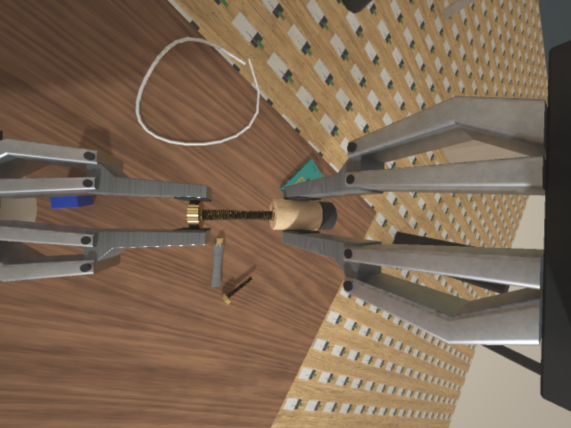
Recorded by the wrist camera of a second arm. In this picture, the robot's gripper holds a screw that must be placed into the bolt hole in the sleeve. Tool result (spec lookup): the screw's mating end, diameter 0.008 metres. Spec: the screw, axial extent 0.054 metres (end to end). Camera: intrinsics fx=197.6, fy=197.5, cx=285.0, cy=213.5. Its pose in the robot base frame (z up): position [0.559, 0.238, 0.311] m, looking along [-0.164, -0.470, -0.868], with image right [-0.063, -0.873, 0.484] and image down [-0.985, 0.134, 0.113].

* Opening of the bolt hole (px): [272, 214]
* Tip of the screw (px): [272, 215]
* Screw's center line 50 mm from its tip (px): [197, 214]
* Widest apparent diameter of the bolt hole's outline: 12 px
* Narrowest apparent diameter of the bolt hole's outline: 3 px
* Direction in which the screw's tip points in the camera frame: [0.98, 0.01, 0.18]

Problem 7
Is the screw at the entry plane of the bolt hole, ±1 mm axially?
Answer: Yes
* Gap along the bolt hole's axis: 0.6 mm
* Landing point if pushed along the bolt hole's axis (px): [273, 215]
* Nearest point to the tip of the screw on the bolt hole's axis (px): [271, 214]

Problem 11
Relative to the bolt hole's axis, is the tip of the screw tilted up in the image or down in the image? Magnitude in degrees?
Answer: Up, 1°

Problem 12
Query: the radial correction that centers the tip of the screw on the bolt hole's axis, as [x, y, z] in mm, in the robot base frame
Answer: [0.4, -0.6, -2.9]

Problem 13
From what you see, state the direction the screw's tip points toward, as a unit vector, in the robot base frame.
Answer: [-0.10, -0.94, 0.32]

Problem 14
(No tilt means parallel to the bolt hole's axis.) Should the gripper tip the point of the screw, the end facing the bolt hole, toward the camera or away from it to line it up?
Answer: Away from it

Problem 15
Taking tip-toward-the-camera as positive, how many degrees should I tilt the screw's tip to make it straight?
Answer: -8 degrees

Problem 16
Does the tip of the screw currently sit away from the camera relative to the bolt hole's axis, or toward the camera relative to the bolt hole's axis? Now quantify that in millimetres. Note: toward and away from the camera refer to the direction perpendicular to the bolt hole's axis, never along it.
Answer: Hard to tell from this view: probably between 8.0 mm toward and 4.0 mm away. I'd look again from closer, or from another side.
